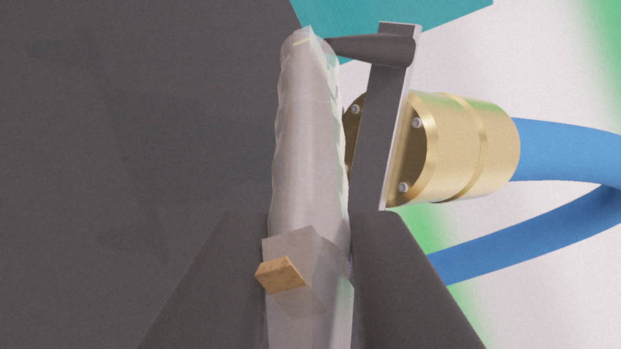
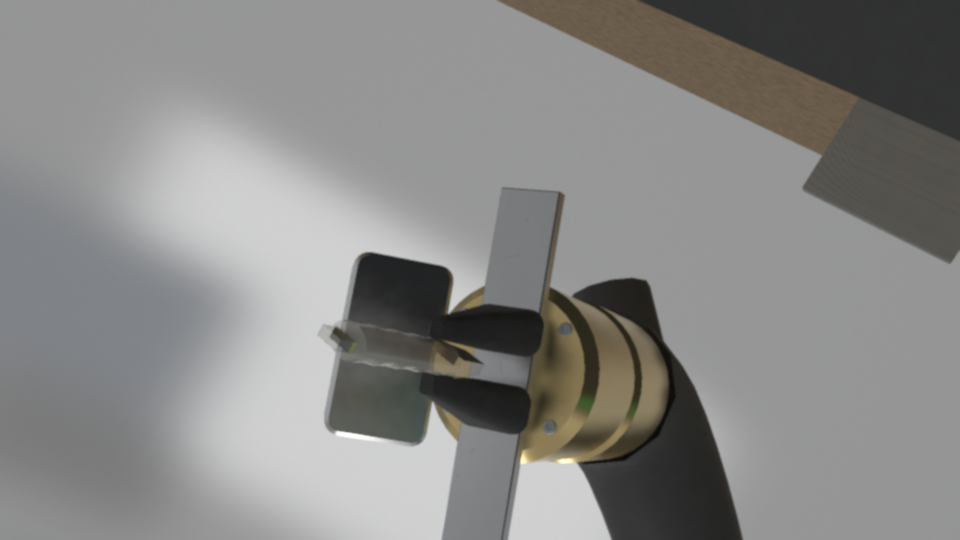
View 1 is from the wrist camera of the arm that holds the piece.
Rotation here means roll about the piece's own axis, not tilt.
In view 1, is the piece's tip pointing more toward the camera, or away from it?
Away
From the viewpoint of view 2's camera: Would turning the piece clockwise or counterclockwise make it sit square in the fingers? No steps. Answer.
Counterclockwise
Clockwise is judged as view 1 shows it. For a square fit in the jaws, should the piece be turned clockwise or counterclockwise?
Clockwise
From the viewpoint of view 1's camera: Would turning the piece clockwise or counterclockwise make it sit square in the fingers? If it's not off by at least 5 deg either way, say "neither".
Clockwise
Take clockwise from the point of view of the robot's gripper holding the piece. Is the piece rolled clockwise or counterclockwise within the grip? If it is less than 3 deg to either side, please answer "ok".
Counterclockwise
